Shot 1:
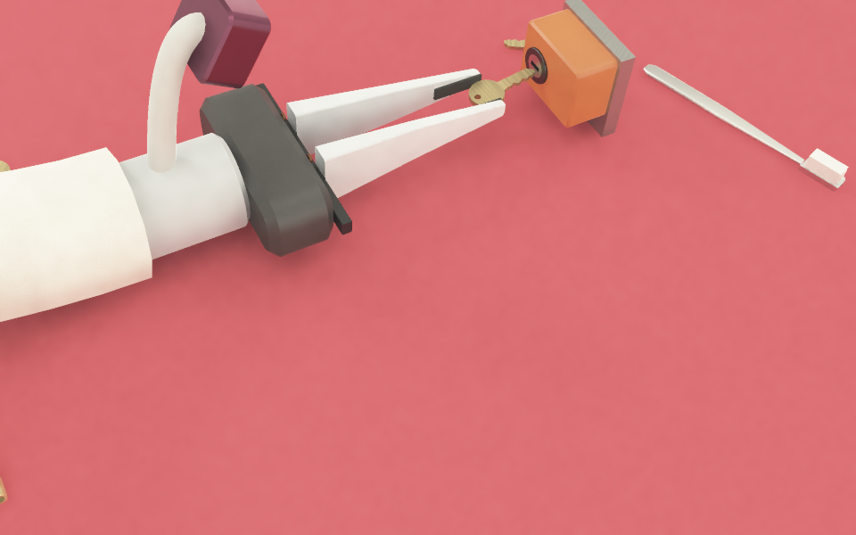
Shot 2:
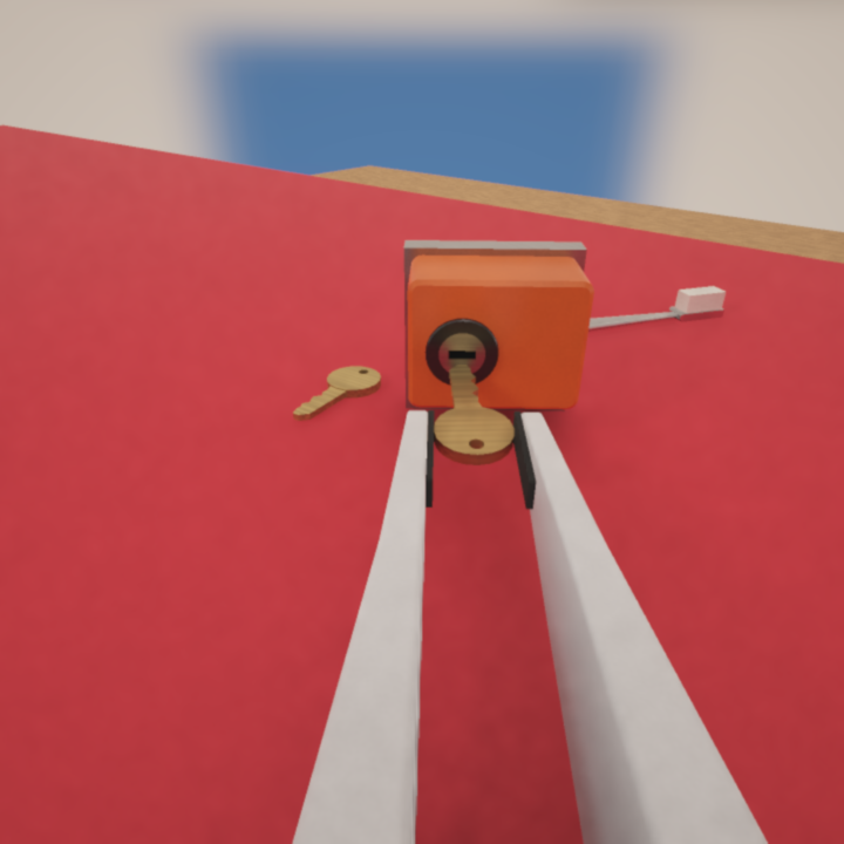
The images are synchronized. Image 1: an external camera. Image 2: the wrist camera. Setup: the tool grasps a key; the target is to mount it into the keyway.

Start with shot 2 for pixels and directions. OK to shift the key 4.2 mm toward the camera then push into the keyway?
No. Swing the key's back end 3.0° left and 6.2° toward the camera, pivoting on its tip. Then make that move, and slide it straight in.
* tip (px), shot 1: [533, 71]
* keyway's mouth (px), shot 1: [535, 66]
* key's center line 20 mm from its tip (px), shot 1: [505, 85]
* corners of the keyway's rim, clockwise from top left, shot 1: [531, 60], [539, 68], [538, 72], [530, 63]
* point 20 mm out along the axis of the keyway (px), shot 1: [506, 75]
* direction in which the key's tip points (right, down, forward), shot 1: [0.85, -0.45, 0.28]
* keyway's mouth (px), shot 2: [462, 354]
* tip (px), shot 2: [462, 367]
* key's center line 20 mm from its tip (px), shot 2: [468, 405]
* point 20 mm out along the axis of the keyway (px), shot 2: [464, 384]
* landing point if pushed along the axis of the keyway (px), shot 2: [462, 367]
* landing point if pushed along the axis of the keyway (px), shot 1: [534, 71]
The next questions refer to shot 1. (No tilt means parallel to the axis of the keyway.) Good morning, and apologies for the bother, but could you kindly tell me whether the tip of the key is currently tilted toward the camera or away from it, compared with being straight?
Toward
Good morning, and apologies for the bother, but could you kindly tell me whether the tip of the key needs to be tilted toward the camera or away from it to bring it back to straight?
Away
